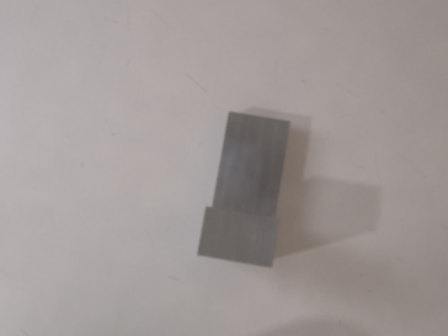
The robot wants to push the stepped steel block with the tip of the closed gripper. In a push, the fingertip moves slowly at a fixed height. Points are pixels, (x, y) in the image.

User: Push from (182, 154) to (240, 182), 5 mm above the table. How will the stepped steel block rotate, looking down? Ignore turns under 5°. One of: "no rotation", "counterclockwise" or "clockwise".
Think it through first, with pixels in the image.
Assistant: In the image, it goes mostly right.
The center of mass is at (243, 208).
The push's line passes above the center of mass.
Pushing right, above the center of mass, turns it clockwise.
Answer: clockwise
